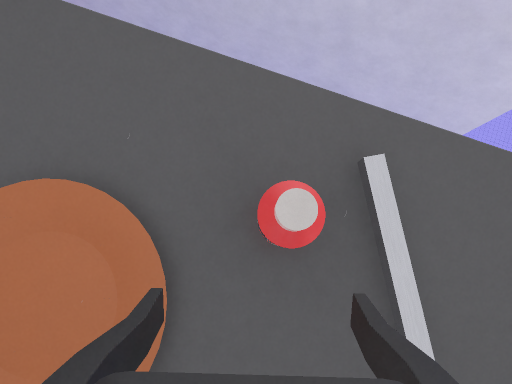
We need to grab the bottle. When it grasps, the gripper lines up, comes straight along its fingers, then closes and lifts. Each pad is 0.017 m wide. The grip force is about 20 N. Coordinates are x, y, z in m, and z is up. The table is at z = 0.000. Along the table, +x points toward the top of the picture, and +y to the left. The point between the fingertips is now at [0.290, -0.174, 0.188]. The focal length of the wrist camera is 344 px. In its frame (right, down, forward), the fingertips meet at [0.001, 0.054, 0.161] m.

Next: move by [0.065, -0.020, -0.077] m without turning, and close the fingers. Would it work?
Yes

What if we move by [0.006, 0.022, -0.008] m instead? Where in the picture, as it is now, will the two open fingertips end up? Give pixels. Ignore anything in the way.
[123, 289] and [301, 293]

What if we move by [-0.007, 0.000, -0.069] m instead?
[191, 296] and [324, 299]
